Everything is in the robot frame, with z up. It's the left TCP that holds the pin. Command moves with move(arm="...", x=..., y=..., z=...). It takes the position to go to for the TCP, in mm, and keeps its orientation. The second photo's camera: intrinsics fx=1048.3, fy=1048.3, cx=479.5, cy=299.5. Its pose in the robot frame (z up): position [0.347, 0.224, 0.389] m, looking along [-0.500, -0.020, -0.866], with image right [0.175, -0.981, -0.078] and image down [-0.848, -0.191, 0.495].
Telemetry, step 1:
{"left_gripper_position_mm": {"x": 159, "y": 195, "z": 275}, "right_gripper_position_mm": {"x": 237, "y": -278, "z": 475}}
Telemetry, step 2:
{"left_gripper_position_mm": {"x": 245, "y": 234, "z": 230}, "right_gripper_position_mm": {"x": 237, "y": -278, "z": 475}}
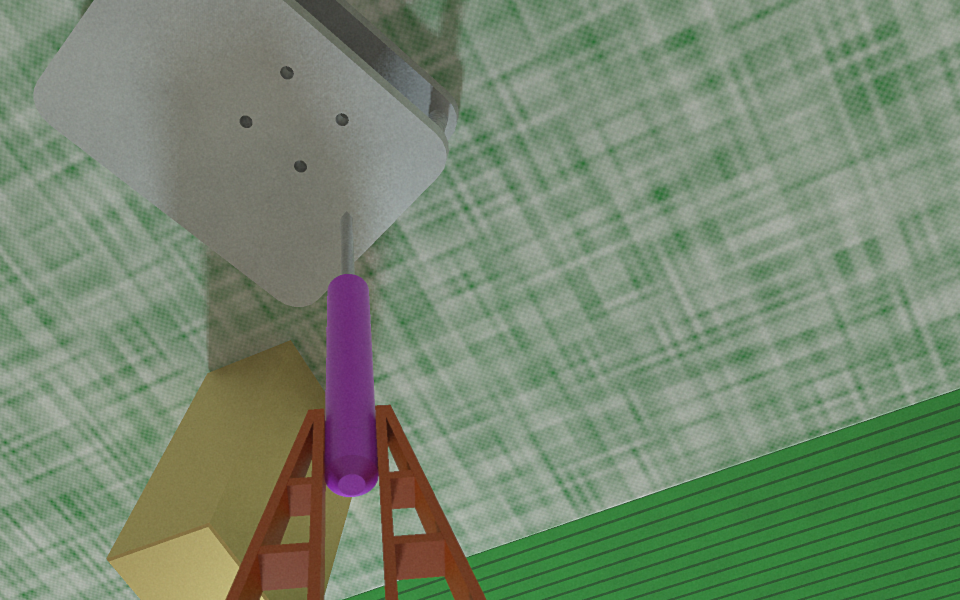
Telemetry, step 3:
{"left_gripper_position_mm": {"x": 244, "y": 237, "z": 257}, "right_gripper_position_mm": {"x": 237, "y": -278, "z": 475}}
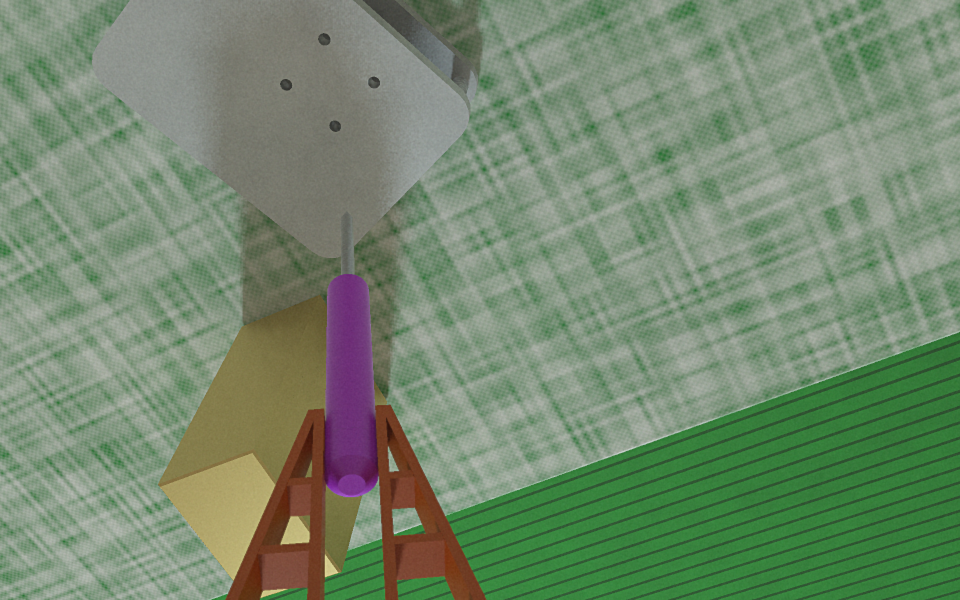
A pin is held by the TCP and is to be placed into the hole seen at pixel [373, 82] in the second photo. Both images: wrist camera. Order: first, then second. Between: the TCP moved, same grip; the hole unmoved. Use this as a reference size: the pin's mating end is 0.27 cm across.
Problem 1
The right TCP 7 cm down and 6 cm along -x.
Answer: move(arm="right", x=177, y=-278, z=405)

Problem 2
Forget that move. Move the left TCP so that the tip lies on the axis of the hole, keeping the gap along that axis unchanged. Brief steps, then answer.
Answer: Now at {"x": 244, "y": 237, "z": 257}
Move by {"x": 16, "y": 3, "z": 0}
x: 244 + 16 = 260
y: 237 + 3 = 240
z: 257 + 0 = 257
So: move(arm="left", x=260, y=240, z=257)
